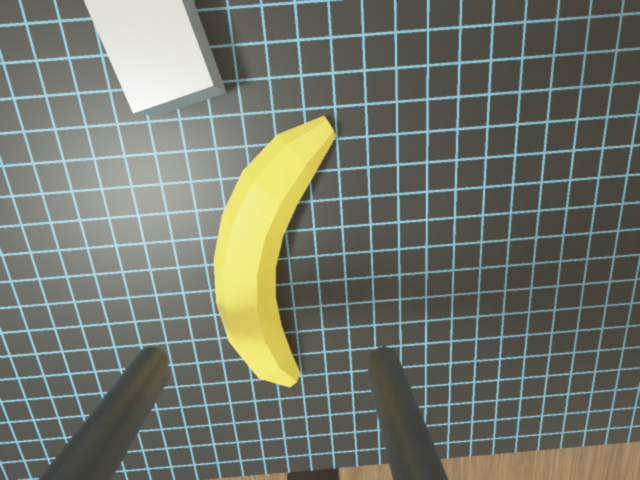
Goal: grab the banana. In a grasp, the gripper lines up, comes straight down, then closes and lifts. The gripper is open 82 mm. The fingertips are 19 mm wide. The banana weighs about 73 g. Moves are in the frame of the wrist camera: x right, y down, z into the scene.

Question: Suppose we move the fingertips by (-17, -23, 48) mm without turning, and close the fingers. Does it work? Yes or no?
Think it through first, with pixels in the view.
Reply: Open fingertips: (174, 292) and (325, 293)
Their height above the table: 6 mm
Way in: clear.
The fingers overlap it by 22 mm from their tips.
Width at the pads: 31 mm
Once gripped, the pads press on it about 5° from head-on.
Weight: about 73 g
Center of mass: (260, 264), 21 mm horizontally from the middle of where it's gripped
The pads can hold that.
Answer: Yes
